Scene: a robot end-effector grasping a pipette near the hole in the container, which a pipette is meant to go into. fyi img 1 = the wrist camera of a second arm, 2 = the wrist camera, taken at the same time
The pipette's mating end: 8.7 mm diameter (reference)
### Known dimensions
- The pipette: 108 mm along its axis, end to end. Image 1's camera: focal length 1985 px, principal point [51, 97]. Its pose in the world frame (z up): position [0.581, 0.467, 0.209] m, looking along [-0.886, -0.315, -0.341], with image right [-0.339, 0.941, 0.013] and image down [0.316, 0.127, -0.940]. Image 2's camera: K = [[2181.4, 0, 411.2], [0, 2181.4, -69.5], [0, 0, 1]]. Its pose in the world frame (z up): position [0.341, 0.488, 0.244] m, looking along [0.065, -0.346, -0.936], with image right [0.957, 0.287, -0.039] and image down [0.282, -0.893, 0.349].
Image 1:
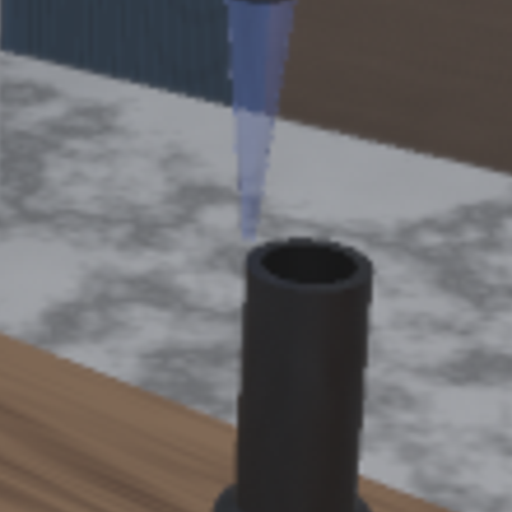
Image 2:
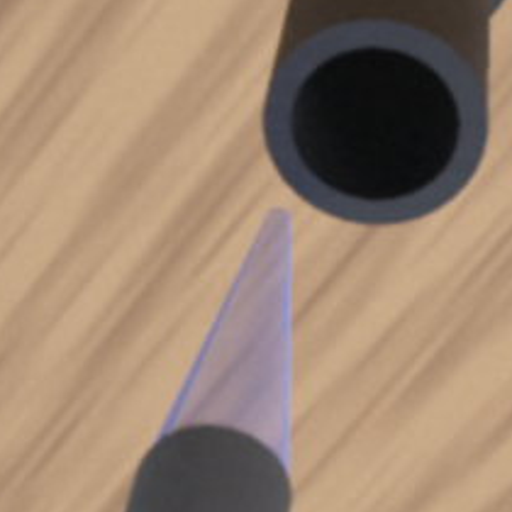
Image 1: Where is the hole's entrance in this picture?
[309, 263]

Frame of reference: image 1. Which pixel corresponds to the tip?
[248, 238]

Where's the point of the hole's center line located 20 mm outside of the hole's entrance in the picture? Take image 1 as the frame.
[318, 116]

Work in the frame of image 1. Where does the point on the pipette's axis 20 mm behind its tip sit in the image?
[255, 93]

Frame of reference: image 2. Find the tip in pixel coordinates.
[278, 217]

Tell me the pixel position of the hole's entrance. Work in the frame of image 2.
[375, 124]

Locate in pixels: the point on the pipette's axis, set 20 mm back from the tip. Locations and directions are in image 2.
[243, 364]

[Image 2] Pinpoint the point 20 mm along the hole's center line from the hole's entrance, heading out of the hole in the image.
[357, 262]

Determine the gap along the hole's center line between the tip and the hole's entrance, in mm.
0

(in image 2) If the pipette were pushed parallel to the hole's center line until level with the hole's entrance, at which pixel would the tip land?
[278, 216]

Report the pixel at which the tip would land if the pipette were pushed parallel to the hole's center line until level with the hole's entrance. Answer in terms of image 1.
[248, 239]

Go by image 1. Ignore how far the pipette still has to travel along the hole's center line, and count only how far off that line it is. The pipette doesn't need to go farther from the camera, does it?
No, it doesn't.

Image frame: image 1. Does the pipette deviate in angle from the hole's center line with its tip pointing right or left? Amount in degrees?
0°

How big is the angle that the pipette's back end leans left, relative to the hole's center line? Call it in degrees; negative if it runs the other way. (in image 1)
0
